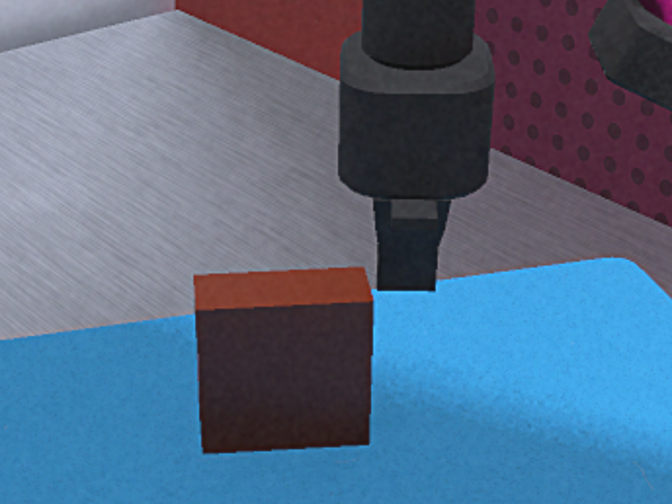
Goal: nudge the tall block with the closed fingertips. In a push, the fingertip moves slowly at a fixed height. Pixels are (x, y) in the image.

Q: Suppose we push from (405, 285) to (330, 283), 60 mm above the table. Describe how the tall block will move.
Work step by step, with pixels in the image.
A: In the image, it goes mostly left.
The center of mass is at (282, 361). Projected to the push's height, it's at (282, 305).
The push's line passes above the center of mass.
Pushing left, above the center of mass, turns it counterclockwise.
Answer: It slides, and turns counterclockwise by about 15° (seen from above).
